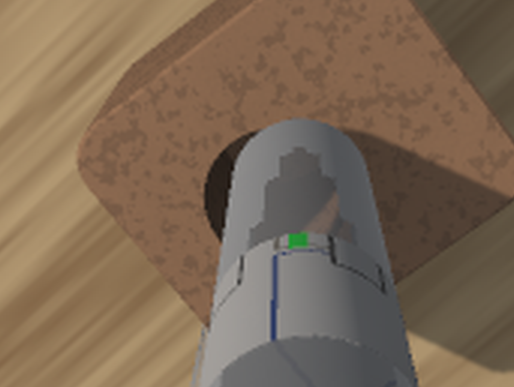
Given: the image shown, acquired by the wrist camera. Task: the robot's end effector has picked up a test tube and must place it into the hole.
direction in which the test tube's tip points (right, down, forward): [-0.02, -0.29, 0.96]
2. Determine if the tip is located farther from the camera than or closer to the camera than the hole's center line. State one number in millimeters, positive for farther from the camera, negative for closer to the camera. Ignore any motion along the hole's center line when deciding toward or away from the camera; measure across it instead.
-4.4
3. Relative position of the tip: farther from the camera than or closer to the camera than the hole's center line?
closer
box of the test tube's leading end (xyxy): [239, 124, 361, 241]
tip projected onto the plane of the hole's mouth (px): (300, 172)
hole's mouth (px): (276, 198)
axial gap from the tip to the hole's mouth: 6.6 mm
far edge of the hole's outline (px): (276, 266)
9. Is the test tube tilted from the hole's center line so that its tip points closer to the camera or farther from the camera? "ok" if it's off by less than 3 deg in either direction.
ok
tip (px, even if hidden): (300, 183)
